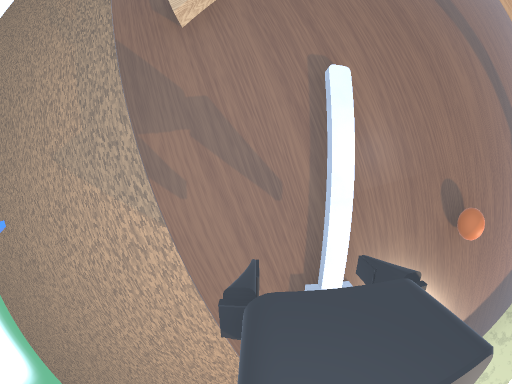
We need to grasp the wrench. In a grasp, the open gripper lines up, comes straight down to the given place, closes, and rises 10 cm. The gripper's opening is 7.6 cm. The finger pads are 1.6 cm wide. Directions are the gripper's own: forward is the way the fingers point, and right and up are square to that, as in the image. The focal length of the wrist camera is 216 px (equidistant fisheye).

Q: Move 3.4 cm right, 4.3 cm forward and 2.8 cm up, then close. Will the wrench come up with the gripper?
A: Yes

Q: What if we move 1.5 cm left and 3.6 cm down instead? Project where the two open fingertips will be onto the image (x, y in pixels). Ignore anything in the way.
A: (238, 307) and (332, 304)

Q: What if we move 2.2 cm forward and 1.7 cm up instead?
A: (258, 236) and (348, 235)

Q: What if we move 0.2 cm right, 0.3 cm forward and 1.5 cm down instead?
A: (260, 284) and (354, 279)

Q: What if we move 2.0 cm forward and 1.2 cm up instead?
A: (259, 243) and (349, 241)

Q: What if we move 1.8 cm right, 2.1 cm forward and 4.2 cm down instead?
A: (278, 299) and (357, 292)

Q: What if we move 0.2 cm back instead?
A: (258, 270) and (358, 265)

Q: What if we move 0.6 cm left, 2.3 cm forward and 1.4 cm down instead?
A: (251, 271) and (337, 268)
